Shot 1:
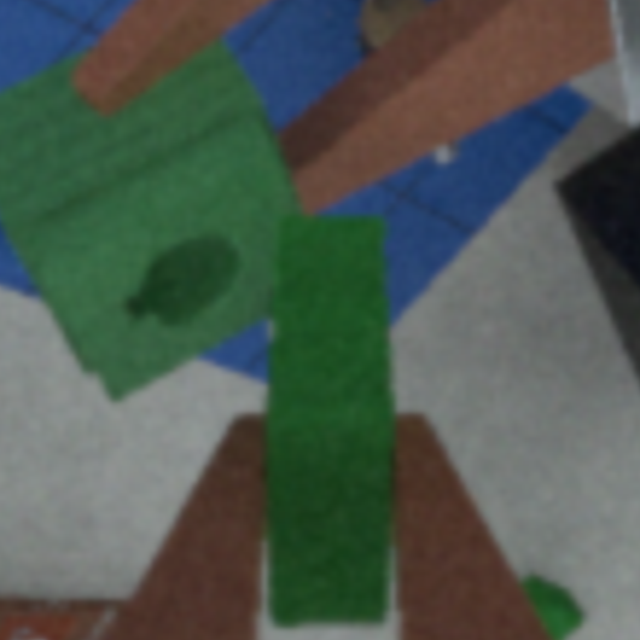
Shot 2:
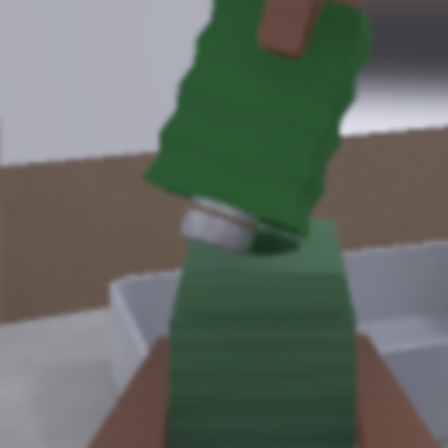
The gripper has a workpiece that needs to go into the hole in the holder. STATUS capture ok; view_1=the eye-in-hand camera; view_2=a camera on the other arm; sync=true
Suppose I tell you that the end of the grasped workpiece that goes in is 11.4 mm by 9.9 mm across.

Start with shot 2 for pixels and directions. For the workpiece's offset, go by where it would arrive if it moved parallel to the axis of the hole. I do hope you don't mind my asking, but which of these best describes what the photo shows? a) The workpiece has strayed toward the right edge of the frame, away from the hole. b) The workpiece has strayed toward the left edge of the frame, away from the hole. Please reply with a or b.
b
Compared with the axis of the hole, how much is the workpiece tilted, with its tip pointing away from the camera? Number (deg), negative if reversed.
-21
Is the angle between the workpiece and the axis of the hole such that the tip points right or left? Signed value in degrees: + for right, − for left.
-20
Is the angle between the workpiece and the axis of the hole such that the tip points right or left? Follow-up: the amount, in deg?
20° left
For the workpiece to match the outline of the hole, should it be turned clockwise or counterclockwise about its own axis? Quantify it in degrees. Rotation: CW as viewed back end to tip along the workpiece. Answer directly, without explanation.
18° counterclockwise
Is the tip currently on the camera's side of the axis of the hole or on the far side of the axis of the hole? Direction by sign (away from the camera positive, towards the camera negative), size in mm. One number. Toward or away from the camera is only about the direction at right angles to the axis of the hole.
-13
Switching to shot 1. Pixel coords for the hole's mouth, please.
x=192, y=280
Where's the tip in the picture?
x=330, y=285
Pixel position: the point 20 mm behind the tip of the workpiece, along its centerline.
x=330, y=403
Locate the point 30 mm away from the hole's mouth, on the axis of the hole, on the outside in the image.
x=311, y=503
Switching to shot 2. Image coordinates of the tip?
x=213, y=245
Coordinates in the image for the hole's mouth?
x=263, y=243
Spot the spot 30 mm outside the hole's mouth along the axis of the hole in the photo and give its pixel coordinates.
x=264, y=46
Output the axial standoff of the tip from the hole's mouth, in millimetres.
4
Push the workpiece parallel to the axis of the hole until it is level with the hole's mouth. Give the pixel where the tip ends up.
x=213, y=272
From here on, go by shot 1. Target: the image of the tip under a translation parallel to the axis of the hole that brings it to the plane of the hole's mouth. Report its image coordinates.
x=315, y=261
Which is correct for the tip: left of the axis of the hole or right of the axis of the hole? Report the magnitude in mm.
12 mm right
